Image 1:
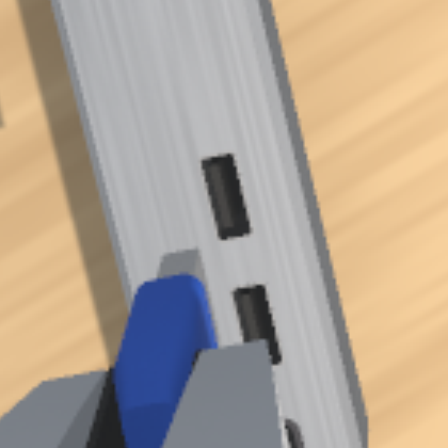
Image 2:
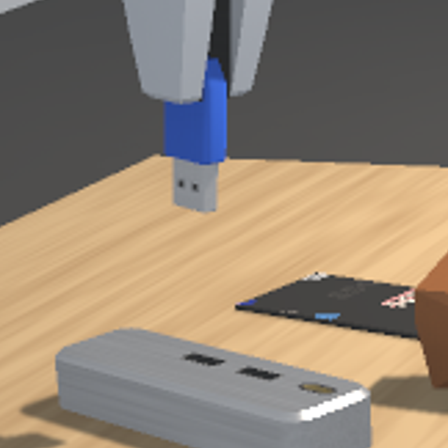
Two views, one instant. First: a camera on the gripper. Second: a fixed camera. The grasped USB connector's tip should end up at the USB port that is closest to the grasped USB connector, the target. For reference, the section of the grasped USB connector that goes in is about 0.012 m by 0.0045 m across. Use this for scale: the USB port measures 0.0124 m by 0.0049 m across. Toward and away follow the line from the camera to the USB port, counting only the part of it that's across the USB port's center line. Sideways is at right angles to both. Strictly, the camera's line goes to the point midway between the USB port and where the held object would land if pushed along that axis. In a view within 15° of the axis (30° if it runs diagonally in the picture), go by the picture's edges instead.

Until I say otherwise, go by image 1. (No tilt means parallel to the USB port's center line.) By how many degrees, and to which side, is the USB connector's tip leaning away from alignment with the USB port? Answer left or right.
5 degrees, left

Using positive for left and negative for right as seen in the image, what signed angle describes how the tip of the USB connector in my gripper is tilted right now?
5°

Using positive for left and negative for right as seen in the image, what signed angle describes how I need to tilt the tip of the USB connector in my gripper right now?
-5°

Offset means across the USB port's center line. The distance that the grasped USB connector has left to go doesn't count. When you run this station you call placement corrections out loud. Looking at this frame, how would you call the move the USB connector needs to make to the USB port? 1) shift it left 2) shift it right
1
